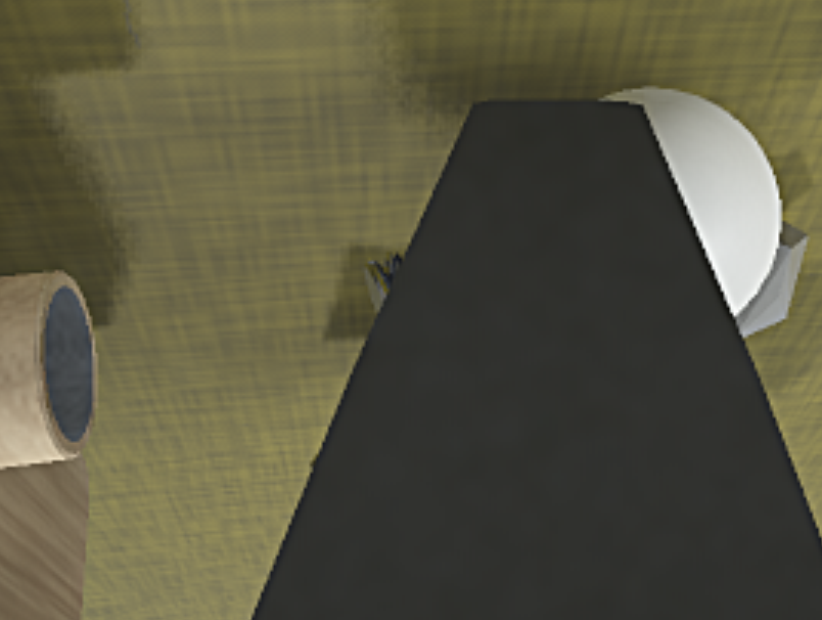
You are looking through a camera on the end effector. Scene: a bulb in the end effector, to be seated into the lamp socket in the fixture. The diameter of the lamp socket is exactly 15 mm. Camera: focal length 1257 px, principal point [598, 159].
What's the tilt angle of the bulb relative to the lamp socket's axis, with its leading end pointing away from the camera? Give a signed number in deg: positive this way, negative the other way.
-9

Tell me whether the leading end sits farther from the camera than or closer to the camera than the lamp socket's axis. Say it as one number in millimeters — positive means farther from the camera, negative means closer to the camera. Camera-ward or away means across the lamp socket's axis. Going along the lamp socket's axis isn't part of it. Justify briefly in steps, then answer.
Leading end at [386, 324], lamp socket at [70, 363]
Gap along the axis ≈ 30.1 mm
Pushed straight in, it lands at [83, 361]
Its miss has a component of 13.0 px farther from the camera
Scale that way ≈ 3.14 px/mm
Offset = 13.0 / 3.14 = 4.1 mm
=> 4.1

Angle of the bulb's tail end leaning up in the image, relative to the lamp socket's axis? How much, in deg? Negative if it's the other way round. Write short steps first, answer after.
Leading end at [386, 324]
30 mm back along its center line: [644, 219]
If it were straight, that would be at [673, 290]
The difference has a component of 75.3 px up in the image
At about 9.33 px/mm, that's 75.3 / 9.33 = 8.1 mm
Its tail end leans asin(8.1 / 30) = 16° that way, so its leading end points down in the image
=> 16
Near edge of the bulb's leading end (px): [392, 321]
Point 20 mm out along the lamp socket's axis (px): [280, 338]
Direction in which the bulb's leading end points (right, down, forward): [-0.89, 0.35, -0.29]
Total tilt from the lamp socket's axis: 18 deg
